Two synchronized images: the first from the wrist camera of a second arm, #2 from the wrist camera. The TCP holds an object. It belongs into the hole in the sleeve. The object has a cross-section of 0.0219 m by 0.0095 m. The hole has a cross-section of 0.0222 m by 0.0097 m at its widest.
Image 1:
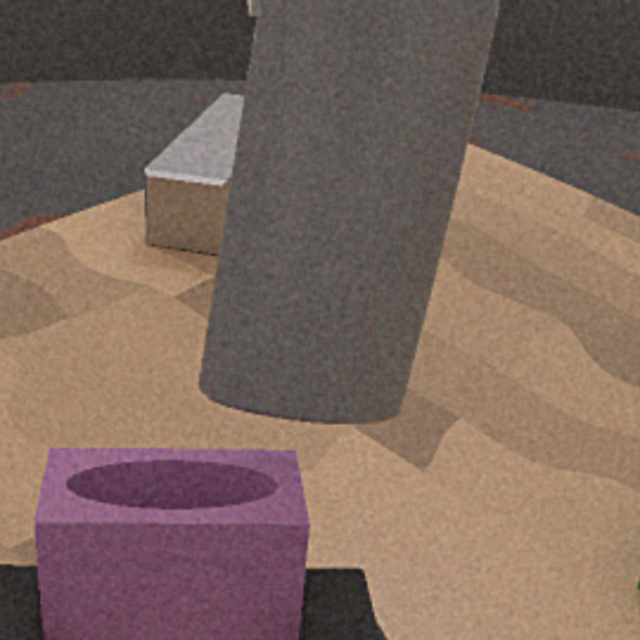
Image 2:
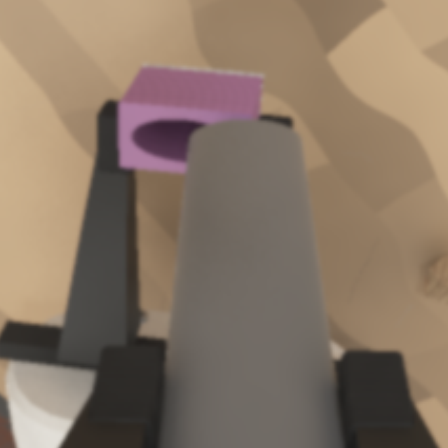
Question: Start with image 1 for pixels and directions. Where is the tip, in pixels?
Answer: [299, 404]

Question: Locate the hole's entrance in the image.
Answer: [172, 483]

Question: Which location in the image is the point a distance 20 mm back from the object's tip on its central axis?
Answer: [337, 224]

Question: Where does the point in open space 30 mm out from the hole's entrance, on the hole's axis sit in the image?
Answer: [175, 202]

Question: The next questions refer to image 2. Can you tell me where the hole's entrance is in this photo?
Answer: [183, 141]

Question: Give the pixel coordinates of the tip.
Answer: [245, 139]

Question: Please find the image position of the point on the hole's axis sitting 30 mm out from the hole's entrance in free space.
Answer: [154, 211]

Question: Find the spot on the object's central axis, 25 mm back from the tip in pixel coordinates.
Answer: [246, 200]

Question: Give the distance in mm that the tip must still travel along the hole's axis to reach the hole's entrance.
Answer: 6.9 mm

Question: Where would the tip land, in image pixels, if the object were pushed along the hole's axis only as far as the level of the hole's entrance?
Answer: [249, 125]

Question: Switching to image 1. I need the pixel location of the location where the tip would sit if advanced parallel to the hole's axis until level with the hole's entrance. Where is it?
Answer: [295, 461]

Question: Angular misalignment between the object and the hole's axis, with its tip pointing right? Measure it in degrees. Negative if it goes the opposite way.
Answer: -6.9

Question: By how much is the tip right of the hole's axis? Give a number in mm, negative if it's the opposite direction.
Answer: 12.9

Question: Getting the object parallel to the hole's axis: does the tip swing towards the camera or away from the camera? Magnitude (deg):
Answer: 1.1 degrees away

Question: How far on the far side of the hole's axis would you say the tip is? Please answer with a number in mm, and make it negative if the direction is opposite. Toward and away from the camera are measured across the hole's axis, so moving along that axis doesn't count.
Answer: 5.9

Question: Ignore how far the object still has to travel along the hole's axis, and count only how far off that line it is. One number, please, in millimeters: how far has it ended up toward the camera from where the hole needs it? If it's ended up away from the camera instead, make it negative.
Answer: -5.9 mm

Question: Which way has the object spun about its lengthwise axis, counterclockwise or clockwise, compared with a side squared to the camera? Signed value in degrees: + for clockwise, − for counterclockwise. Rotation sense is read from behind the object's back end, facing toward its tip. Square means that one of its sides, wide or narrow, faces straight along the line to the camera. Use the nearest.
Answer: -14.1

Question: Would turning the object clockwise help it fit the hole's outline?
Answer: Yes.

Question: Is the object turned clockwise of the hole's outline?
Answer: No.

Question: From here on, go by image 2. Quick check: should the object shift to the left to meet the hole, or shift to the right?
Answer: It should shift to the left.

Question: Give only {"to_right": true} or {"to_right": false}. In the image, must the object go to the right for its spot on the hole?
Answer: {"to_right": false}

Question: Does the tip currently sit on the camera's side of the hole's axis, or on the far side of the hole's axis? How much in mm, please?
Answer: 8.2 mm to the camera's side

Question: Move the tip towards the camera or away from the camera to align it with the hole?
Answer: away
